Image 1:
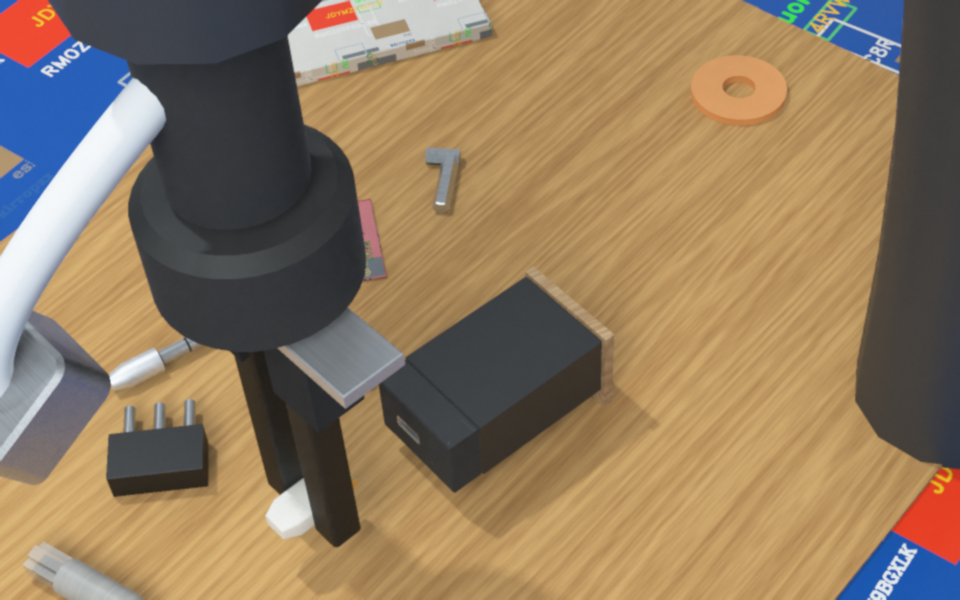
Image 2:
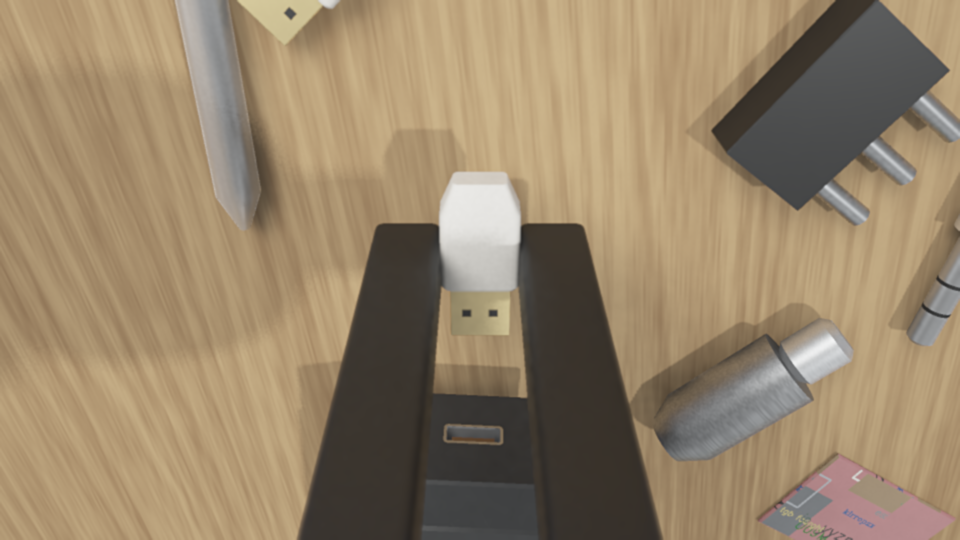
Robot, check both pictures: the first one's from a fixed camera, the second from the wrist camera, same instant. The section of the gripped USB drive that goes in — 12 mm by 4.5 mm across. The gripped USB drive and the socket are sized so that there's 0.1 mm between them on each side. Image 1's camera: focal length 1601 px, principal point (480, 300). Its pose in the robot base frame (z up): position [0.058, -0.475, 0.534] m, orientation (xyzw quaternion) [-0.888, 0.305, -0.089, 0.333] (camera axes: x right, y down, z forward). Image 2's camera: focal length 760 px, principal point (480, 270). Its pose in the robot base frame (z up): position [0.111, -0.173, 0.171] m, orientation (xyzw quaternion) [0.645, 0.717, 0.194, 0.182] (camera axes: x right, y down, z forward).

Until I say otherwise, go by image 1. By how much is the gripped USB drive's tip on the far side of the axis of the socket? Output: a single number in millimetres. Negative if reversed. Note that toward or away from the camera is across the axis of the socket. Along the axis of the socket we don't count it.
0.0
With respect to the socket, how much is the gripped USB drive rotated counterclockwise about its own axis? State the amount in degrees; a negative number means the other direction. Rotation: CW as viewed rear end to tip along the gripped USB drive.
1
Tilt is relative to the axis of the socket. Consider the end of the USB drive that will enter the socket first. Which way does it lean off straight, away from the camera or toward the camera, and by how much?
Away from the camera, 2°
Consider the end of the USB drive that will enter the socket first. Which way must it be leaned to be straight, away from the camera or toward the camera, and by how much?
Toward the camera, 2°
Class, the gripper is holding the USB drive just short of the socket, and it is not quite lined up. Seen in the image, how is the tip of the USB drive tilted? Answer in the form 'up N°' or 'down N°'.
up 2°
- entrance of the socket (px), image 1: (408, 429)
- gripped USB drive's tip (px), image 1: (346, 472)
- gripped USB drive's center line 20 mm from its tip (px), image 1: (304, 504)
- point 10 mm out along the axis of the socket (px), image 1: (387, 444)
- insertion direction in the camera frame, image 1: [0.77, -0.51, 0.39]
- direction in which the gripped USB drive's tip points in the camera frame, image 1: [0.73, -0.54, 0.42]
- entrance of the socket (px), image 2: (473, 434)
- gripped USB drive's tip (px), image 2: (480, 329)
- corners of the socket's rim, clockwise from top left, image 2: (447, 426), (500, 428), (500, 443), (446, 440)
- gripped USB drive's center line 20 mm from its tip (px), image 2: (480, 245)
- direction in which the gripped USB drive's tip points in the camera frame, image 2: [0.00, 0.86, 0.52]
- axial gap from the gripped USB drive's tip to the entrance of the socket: 29.0 mm
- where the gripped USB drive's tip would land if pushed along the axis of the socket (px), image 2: (473, 434)
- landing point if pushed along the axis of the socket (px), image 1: (408, 429)
